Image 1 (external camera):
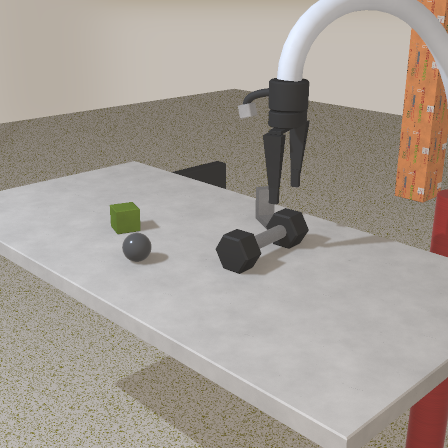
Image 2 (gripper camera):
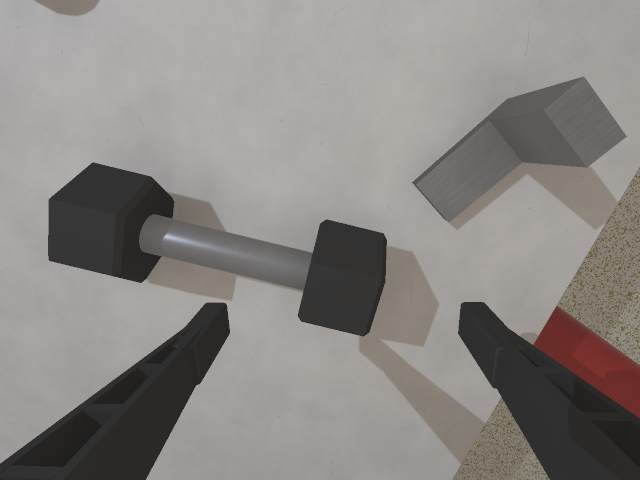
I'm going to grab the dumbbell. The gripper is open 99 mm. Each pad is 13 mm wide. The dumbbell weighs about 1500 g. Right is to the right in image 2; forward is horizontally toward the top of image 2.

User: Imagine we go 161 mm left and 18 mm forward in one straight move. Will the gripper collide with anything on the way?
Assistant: No
